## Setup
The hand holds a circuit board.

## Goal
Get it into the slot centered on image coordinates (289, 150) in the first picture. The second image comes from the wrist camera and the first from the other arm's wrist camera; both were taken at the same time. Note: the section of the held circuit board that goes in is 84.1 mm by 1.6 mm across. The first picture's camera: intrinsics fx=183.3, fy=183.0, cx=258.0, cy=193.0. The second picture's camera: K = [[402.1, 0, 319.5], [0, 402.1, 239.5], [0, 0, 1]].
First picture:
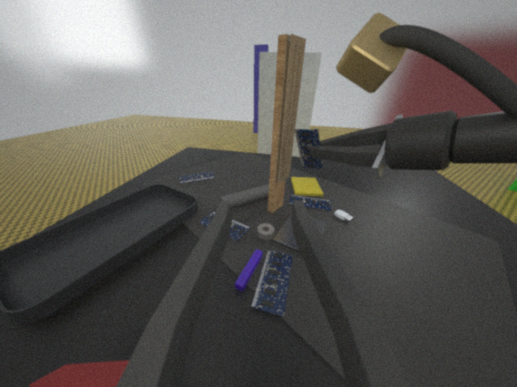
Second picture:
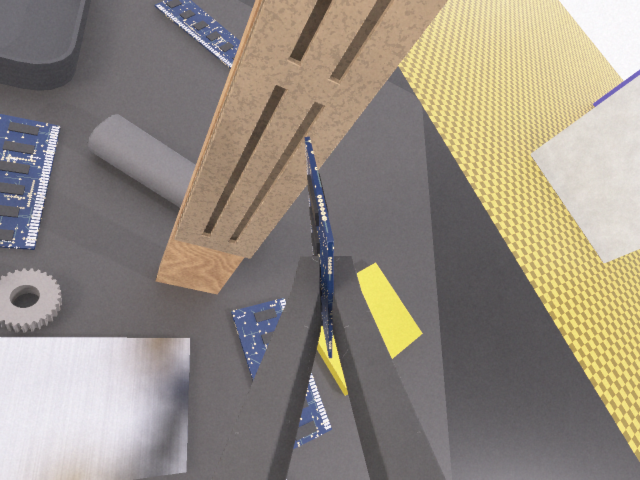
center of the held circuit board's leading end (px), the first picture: (298, 150)
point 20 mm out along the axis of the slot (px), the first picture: (299, 153)
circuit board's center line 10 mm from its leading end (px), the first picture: (304, 150)
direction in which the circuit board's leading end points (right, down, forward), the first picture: [-0.85, -0.17, 0.50]
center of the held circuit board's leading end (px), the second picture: (312, 224)
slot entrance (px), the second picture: (265, 189)
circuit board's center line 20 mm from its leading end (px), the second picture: (321, 270)
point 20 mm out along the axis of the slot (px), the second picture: (259, 237)
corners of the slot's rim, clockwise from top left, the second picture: (313, 103), (324, 107), (235, 243), (228, 241)
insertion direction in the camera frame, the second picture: [0.03, -0.85, 0.52]
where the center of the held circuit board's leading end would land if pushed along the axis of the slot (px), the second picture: (313, 208)
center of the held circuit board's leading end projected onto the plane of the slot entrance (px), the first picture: (295, 149)
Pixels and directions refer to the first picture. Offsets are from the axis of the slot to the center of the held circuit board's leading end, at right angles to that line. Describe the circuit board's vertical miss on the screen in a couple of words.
Too far up
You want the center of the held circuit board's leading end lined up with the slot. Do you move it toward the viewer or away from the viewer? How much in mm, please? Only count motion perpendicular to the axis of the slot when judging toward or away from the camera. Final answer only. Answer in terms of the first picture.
19.3 mm toward
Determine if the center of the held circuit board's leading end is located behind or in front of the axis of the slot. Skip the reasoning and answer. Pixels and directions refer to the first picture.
behind
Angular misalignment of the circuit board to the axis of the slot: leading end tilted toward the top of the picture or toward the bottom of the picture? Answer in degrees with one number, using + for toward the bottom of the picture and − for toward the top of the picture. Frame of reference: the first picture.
11
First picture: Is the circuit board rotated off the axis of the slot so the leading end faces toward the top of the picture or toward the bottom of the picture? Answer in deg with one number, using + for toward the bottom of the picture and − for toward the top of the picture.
11
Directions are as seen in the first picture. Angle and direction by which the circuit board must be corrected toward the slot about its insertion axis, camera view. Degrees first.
28° clockwise
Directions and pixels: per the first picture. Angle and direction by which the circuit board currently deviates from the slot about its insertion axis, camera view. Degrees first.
28° counterclockwise
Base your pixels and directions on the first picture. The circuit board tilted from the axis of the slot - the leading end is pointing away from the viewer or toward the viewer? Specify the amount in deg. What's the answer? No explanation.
5° toward
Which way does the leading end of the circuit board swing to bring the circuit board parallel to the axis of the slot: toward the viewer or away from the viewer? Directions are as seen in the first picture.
away
